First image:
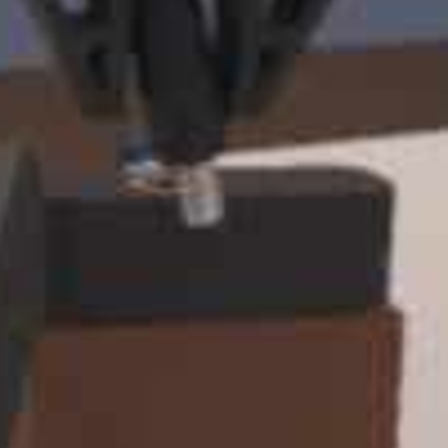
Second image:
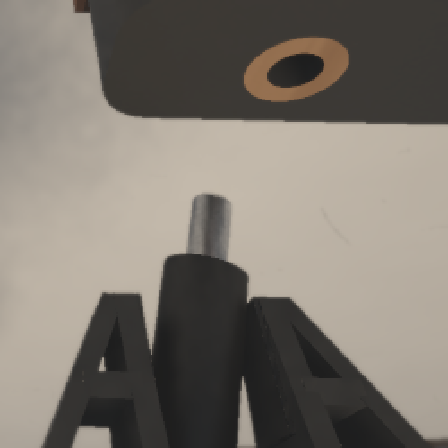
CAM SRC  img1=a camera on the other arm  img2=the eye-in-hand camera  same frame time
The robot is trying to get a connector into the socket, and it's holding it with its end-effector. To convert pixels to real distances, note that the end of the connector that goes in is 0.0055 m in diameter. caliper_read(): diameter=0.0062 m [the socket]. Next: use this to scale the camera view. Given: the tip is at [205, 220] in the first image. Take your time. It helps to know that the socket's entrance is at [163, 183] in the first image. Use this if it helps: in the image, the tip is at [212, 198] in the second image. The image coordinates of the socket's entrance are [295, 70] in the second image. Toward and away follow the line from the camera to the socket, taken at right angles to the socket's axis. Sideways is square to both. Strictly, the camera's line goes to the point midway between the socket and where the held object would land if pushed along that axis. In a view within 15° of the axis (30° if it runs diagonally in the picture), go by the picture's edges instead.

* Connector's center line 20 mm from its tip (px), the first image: [179, 92]
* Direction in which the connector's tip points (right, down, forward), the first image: [0.17, 0.89, 0.42]
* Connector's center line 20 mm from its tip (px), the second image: [198, 335]
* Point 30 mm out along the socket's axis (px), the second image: [403, 330]
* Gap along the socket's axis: 0.7 mm
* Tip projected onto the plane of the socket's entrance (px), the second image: [211, 194]
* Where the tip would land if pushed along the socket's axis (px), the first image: [204, 225]

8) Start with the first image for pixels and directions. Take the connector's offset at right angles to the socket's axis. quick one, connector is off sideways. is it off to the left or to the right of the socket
to the right

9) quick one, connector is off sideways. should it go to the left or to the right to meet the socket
to the left

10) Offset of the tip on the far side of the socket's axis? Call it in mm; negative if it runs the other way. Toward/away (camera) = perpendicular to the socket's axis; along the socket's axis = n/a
-27.2

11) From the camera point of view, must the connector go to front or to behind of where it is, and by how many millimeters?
To behind, 27.2 mm

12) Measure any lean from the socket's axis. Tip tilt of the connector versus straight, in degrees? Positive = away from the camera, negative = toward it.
+13°

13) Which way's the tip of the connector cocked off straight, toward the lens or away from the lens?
Away

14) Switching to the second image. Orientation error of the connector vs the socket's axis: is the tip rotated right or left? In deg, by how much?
18° right

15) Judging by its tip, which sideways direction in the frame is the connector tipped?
Right

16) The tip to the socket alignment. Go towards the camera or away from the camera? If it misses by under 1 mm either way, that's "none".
Towards

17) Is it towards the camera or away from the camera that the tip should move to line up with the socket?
Towards
